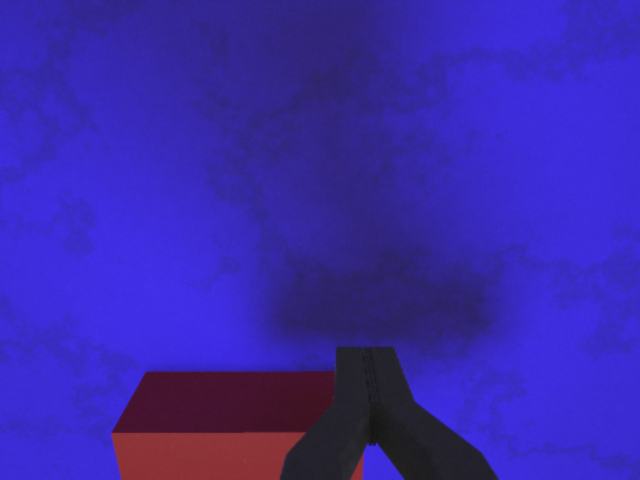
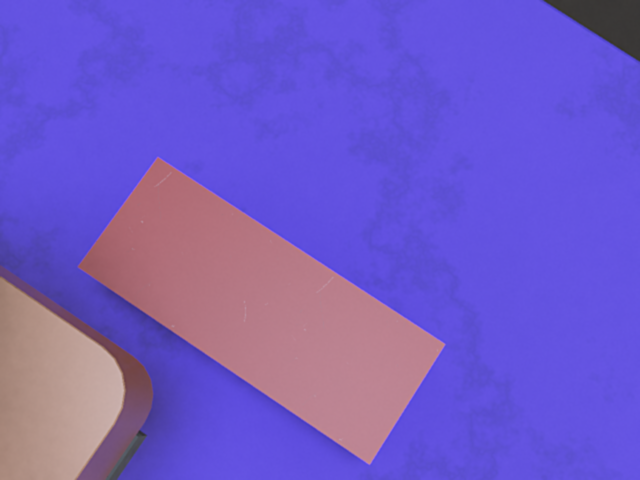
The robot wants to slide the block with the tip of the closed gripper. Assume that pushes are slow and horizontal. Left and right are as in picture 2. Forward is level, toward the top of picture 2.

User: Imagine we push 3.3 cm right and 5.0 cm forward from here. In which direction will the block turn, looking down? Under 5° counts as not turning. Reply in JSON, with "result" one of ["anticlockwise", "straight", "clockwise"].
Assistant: {"result": "clockwise"}
